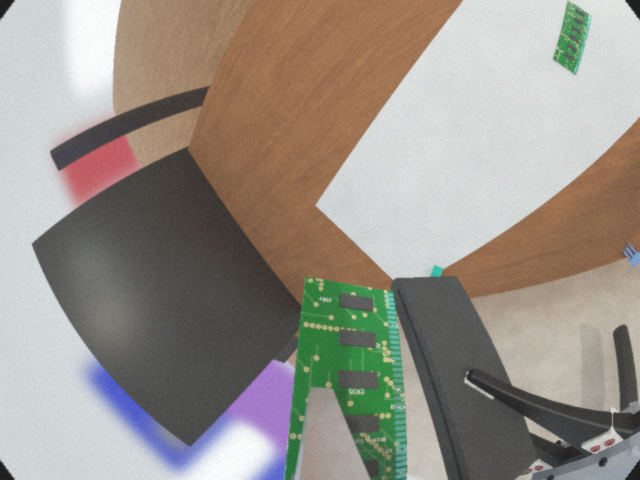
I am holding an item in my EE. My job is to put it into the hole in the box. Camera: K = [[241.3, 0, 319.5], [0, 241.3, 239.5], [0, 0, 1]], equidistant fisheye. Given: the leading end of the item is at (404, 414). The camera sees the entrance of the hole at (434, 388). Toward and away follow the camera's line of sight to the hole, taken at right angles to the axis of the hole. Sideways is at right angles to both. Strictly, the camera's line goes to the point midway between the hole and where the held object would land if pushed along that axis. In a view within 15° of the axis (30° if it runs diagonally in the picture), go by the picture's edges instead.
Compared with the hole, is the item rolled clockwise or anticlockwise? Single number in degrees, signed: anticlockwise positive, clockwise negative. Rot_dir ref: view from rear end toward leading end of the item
-5
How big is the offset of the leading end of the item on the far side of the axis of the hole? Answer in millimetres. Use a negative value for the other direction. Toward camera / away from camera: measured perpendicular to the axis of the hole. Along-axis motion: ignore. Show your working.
Leading end at (404, 414), hole at (434, 388)
Gap along the axis ≈ 17.2 mm
Pushed straight in, it lands at (446, 400)
Its miss has a component of 8.9 px nearer to the camera
Scale that way ≈ 1.69 px/mm
Offset = 8.9 / 1.69 = 5.3 mm
=> -5.3
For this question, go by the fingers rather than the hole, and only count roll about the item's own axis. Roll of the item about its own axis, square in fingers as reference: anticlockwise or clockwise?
Clockwise
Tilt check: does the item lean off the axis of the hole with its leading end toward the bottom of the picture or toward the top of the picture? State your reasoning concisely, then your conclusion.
Leading end at (404, 414)
30 mm back along its center line: (309, 414)
If it were straight, that would be at (308, 430)
The difference has a component of 16.6 px toward the top of the picture
At about 3.31 px/mm, that's 16.6 / 3.31 = 5.0 mm
Its rear end leans asin(5.0 / 30) = 10° that way, so its leading end points toward the bottom of the picture
=> Down
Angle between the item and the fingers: 89 deg
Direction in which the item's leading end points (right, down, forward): [0.97, 0.20, 0.12]
